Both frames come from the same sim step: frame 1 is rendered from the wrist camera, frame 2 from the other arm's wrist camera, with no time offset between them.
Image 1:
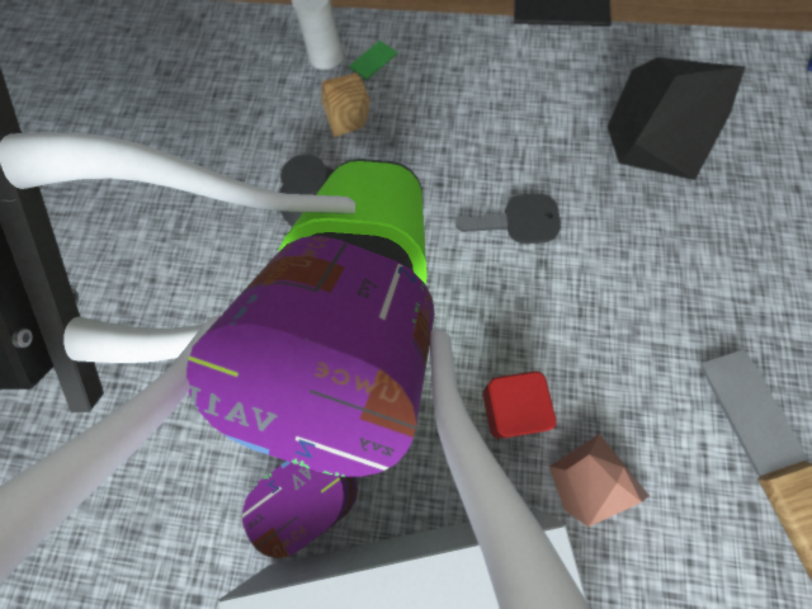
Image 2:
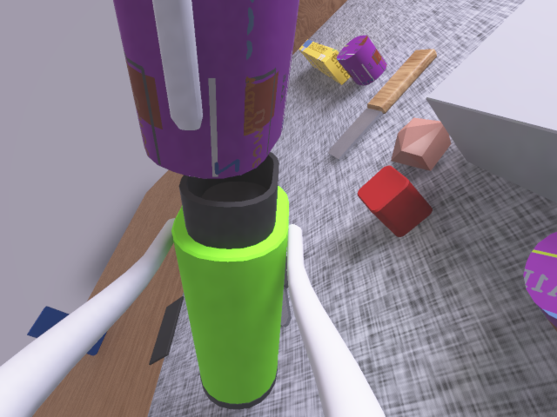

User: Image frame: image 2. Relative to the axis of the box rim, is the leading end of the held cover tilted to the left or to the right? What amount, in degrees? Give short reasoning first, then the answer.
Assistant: Leading end at (219, 133)
20 mm back along its center line: (217, 47)
If it were straight, that would be at (213, 44)
The difference has a component of 4.3 px to the right
At about 4.87 px/mm, that's 4.3 / 4.87 = 0.9 mm
Its back end leans asin(0.9 / 20) = 3° that way, so its leading end points to the left
Answer: 3° left

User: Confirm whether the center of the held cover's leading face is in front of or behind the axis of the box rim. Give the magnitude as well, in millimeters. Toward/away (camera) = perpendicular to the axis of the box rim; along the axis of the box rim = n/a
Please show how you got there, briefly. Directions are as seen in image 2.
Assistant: Image 2: leading end at (219, 133), box rim at (233, 170)
Image 1: leading end at (350, 303), box rim at (345, 297)
Let g be the gap along the axis, d the offset away from image 2's camera, and s the offset to the right in image 2
s ≈ -2.9 mm
In image 2 it looks 9.2 mm out along the axis: 0.88 g + 0.47 d + 0.01 s = 9.2
In image 1 it looks 1.3 mm across the axis (right is positive): 0.9 d + 0.43 s = 1.3
Solving: g = 9.0 mm, d = 2.8 mm
Answer: 2.8 mm behind

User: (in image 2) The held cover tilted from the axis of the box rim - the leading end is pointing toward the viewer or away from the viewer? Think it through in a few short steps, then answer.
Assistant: If it were straight, the held cover would be seen about 68° from end-on
It's seen about 60° from end-on
Its back end leans 68 - 60 = 8° toward the viewer, so its leading end points away from the viewer
Answer: Away

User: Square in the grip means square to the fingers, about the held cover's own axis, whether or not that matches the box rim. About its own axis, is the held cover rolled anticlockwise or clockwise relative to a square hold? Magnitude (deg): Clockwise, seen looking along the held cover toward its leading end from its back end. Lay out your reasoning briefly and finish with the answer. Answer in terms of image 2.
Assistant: Across its leading end, its midline runs from (168, 120) to (272, 148)
Square in the fingers, that would run from (162, 126) to (275, 141)
So it's rolled about 15° clockwise
Answer: 15° clockwise

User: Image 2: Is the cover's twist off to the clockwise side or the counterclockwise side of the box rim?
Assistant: clockwise

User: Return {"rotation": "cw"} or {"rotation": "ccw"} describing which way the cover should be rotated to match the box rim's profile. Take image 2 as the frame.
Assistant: {"rotation": "ccw"}
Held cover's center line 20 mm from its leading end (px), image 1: (322, 360)
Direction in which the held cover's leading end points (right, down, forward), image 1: [0.13, -0.52, 0.85]
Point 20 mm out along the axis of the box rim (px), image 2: (229, 91)
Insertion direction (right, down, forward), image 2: [-0.05, 0.82, 0.57]
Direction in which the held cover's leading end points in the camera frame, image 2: [-0.12, 0.74, 0.66]
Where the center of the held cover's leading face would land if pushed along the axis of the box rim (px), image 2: (221, 166)
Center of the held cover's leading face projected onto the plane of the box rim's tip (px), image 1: (355, 285)
